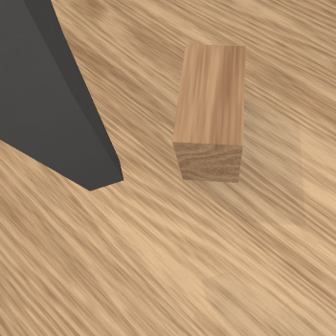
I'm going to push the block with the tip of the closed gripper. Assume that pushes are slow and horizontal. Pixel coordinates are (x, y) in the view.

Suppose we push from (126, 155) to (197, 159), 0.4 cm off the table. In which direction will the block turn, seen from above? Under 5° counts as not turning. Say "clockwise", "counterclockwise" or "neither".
counterclockwise
